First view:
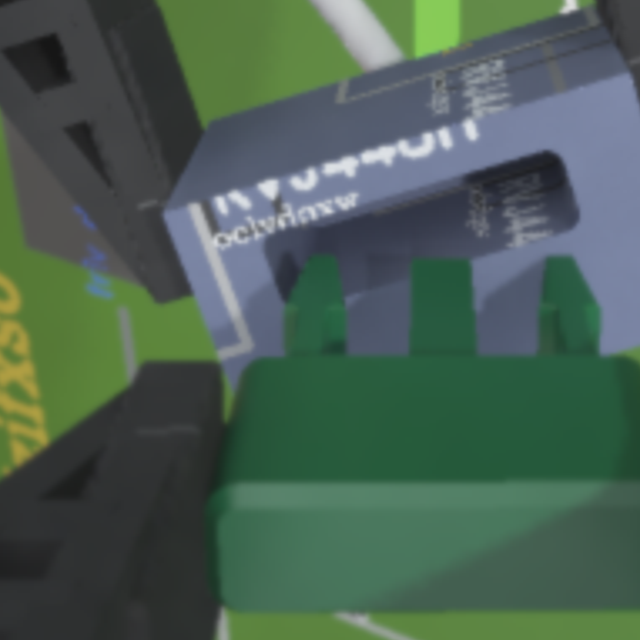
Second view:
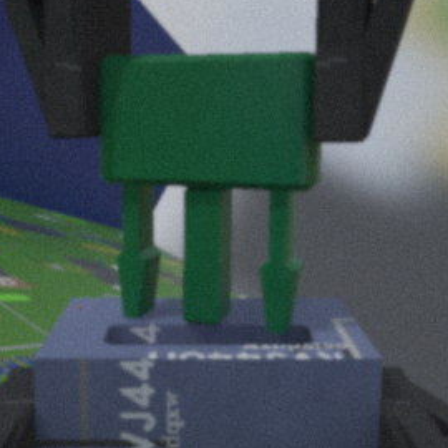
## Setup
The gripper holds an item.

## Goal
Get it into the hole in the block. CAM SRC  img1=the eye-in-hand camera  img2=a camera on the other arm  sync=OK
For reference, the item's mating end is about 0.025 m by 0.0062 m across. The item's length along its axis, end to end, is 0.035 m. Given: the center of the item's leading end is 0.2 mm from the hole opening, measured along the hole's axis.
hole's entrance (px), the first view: (421, 231)
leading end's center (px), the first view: (441, 288)
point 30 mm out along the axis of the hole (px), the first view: (418, 418)
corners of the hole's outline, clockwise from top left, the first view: (257, 235), (559, 145), (584, 226), (286, 314)
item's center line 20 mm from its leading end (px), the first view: (444, 418)
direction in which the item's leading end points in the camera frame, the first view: [-0.01, -0.27, 0.96]
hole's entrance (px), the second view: (208, 334)
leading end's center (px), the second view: (207, 318)
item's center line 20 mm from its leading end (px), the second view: (208, 172)
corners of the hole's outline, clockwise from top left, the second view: (109, 324), (306, 324), (316, 344), (101, 344)
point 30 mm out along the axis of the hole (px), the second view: (208, 97)
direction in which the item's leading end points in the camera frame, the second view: [-0.01, 0.99, 0.12]
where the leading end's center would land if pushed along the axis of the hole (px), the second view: (207, 320)
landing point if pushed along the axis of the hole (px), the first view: (441, 286)

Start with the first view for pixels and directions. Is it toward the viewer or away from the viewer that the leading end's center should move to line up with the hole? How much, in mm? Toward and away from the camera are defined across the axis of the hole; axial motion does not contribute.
5.1 mm toward

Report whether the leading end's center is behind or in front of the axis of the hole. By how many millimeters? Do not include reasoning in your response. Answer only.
5.1 mm behind

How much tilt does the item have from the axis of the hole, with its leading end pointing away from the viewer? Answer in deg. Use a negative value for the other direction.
-2

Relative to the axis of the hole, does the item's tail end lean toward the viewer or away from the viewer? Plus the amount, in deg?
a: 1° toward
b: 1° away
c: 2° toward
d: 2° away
d

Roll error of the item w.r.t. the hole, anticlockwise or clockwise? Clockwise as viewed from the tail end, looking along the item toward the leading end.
clockwise

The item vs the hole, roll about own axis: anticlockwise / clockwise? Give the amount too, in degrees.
18° clockwise

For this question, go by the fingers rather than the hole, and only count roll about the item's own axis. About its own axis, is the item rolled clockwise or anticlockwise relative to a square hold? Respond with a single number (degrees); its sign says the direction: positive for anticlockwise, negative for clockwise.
0

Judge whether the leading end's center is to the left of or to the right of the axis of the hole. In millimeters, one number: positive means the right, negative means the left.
1.7

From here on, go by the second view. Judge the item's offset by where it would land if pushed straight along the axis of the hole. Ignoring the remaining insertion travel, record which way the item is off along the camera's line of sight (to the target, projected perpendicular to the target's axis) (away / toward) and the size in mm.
Away, 5.4 mm

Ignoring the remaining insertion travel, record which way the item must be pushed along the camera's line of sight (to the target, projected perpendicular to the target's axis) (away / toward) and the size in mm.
Toward, 5.4 mm
